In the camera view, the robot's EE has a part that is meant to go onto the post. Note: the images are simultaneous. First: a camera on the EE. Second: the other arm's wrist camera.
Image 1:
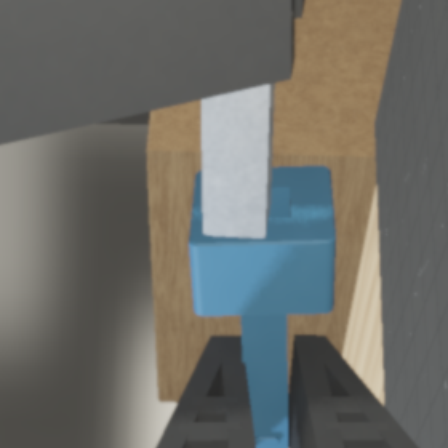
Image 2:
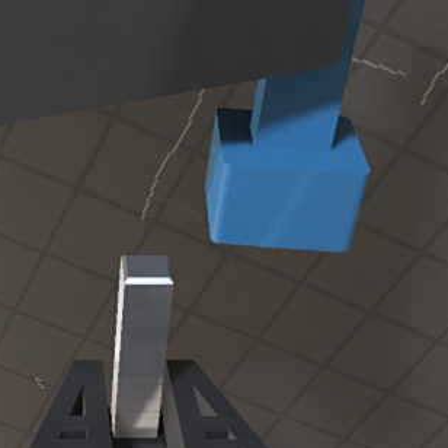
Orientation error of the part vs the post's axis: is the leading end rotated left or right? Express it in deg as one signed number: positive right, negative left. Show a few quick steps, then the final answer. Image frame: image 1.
Leading end at (262, 202)
30 mm back along its center line: (265, 373)
If it were straight, that would be at (257, 377)
The difference has a component of 8.7 px right
At about 6.7 px/mm, that's 8.7 / 6.7 = 1.3 mm
Its tail end leans asin(1.3 / 30) = 2° that way, so its leading end points left
So: -2
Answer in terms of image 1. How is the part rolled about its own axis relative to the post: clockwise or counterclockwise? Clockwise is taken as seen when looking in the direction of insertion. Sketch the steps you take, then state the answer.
Across its leading end, its midline runs from (191, 204) to (333, 200)
Matched to the post, that would run from (192, 201) to (333, 204)
So it's rolled about 5° clockwise
So: clockwise
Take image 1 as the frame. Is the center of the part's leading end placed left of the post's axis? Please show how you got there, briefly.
Leading end at (262, 202), post at (237, 223)
Gap along the axis ≈ 7.5 mm
Pushed straight on, it lands at (263, 151)
Its miss has a component of 24.7 px right
Scale that way ≈ 8.3 px/mm
Offset = 24.7 / 8.3 = 3.0 mm
So: no
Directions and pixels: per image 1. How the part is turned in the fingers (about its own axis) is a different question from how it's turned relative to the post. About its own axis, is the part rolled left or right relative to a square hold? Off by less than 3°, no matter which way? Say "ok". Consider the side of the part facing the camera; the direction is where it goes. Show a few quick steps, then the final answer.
Across its leading end, its midline runs from (191, 204) to (333, 200)
Square in the fingers, that would run from (191, 207) to (333, 197)
So it's rolled about 4° left
So: left
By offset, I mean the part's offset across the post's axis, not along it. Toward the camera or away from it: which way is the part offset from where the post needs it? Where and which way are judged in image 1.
Away
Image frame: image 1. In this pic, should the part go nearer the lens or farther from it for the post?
Nearer
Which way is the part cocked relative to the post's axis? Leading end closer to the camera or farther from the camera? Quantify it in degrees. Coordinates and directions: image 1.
2° closer
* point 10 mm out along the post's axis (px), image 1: (236, 294)
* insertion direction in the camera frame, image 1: [-0.04, -0.76, -0.65]
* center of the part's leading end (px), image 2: (273, 216)
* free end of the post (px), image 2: (147, 266)
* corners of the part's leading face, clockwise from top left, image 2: (204, 181), (330, 190), (350, 254), (210, 244)
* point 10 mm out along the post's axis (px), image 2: (152, 205)
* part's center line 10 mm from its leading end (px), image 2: (287, 149)
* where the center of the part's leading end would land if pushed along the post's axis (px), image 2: (265, 261)
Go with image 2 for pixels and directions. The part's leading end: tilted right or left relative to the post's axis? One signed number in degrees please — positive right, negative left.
-1
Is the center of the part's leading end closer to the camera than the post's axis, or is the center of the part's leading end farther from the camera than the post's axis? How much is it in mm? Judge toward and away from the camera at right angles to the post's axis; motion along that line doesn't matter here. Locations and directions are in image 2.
4.8 mm farther
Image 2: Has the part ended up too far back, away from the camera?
Yes
